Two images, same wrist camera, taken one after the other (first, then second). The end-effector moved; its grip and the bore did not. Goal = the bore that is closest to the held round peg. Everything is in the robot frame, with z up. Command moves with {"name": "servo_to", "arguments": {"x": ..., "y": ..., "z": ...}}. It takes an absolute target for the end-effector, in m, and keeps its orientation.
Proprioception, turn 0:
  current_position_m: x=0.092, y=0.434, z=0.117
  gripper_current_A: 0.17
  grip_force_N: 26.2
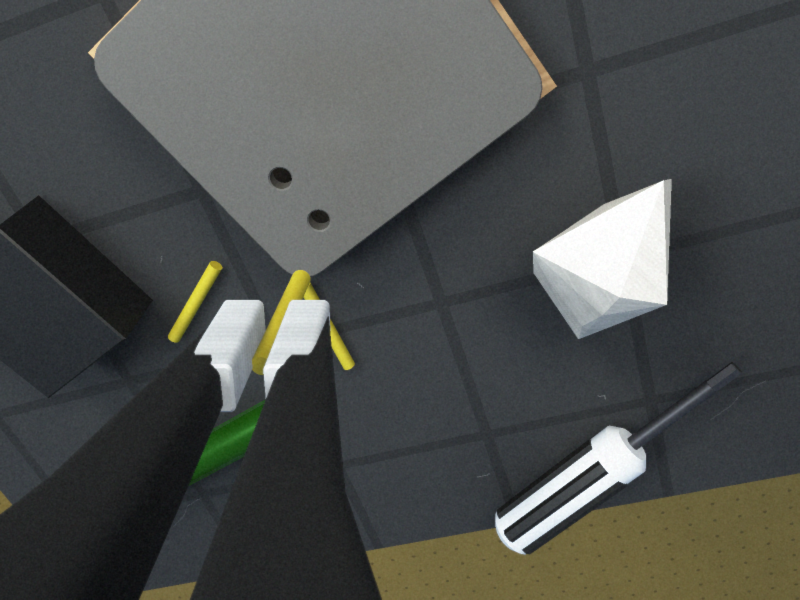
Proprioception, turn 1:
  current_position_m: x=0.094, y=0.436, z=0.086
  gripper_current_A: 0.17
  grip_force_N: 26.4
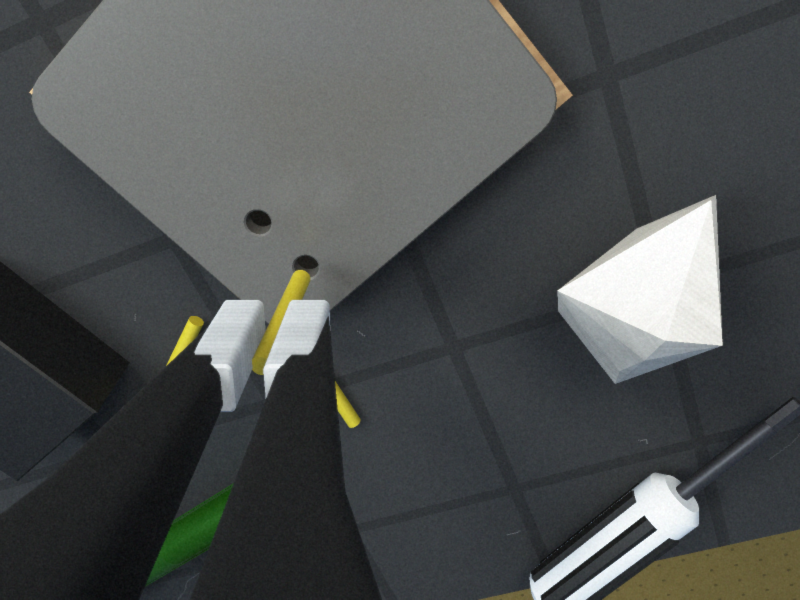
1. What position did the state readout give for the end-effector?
x=0.094, y=0.436, z=0.086
